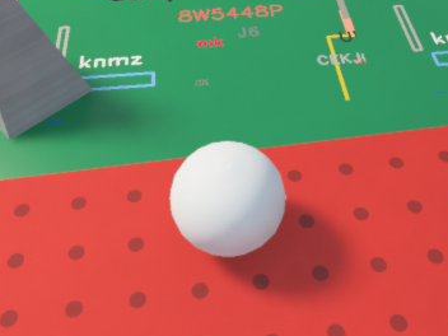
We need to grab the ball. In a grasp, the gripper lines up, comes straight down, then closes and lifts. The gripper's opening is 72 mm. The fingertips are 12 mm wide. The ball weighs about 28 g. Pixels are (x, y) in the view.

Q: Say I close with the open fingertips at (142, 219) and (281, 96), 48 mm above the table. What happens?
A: The fingers miss it, and close on air.
